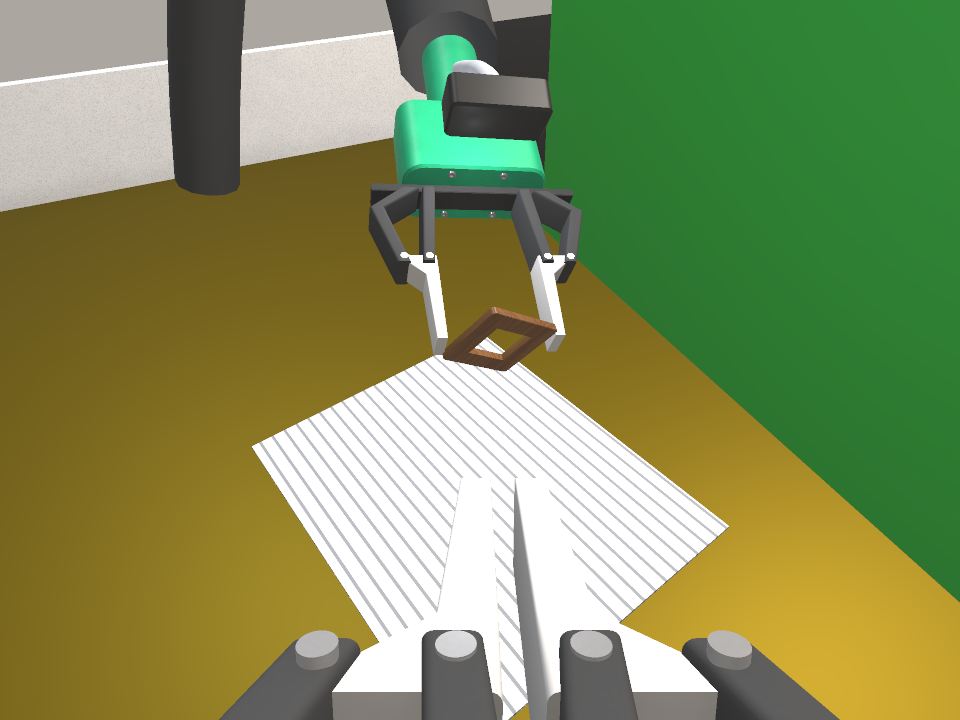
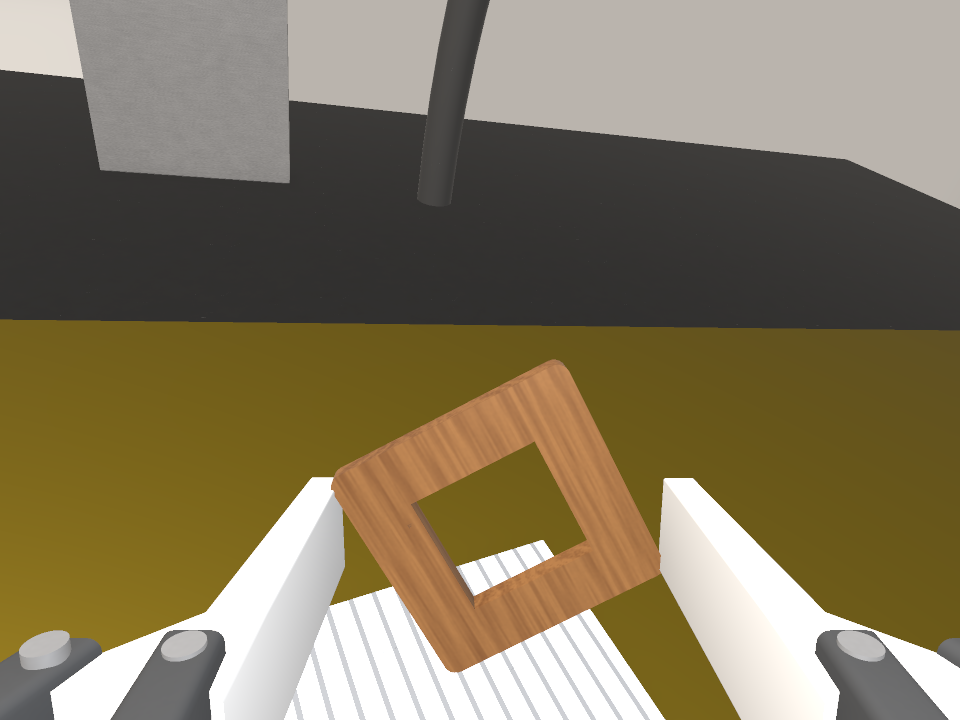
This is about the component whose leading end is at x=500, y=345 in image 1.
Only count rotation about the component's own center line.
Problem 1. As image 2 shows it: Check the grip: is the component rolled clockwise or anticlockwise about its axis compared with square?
anticlockwise
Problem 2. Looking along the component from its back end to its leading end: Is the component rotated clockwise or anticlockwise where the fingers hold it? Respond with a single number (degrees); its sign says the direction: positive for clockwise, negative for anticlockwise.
-27.6
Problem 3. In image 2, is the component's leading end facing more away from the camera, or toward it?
away
